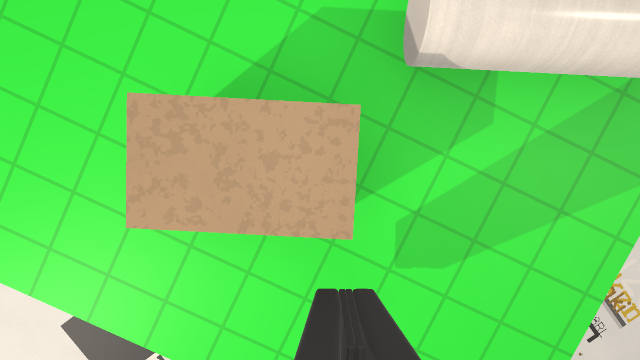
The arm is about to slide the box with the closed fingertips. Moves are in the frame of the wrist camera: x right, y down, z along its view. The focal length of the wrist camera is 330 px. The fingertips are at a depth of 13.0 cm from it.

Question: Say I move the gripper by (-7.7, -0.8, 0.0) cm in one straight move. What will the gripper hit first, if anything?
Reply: Nothing

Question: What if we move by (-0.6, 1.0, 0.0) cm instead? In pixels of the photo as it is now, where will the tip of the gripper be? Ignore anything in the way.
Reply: (328, 340)

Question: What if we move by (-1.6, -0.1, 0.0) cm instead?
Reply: (304, 312)

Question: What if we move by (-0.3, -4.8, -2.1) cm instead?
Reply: (339, 198)
